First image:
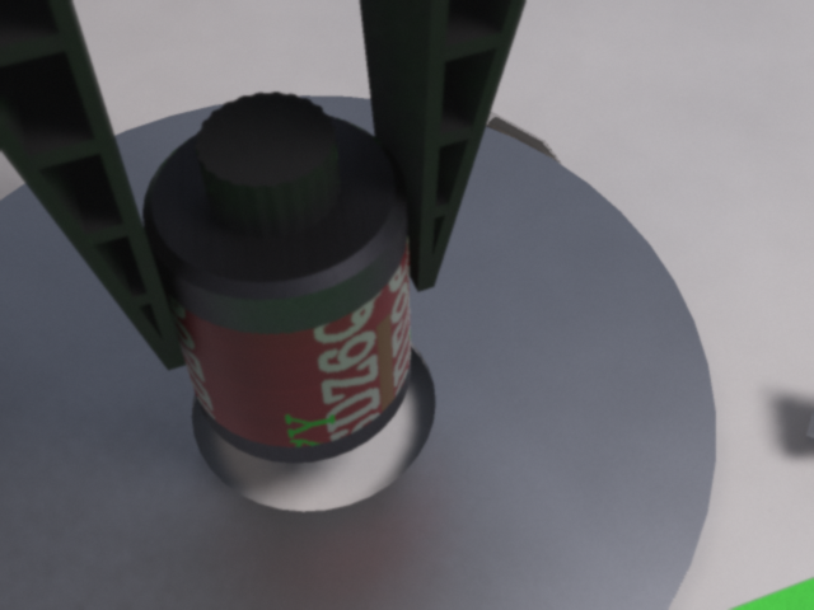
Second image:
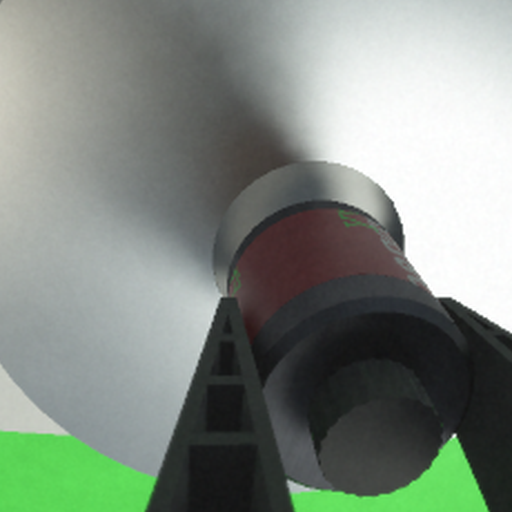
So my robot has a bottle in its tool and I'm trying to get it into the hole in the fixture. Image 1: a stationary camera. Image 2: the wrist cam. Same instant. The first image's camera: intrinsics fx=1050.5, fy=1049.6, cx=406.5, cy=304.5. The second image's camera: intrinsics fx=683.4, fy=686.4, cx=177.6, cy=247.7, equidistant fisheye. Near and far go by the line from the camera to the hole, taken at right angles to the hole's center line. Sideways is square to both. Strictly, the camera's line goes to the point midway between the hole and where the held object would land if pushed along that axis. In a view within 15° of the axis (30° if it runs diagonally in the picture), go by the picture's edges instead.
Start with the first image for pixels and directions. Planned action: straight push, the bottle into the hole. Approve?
Yes. It's lined up and straight, so guide it straight in.
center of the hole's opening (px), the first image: (314, 401)
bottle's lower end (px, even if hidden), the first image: (303, 374)
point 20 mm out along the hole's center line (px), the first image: (305, 348)
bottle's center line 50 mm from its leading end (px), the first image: (277, 212)
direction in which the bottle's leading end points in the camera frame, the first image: [0.02, 0.62, 0.78]
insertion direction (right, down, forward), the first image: [0.02, 0.62, 0.78]
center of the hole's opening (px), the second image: (311, 257)
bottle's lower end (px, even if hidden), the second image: (314, 281)
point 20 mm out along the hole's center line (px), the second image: (325, 289)
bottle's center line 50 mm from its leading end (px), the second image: (359, 392)
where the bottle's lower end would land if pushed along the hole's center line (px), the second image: (305, 261)
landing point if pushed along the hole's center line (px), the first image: (309, 407)
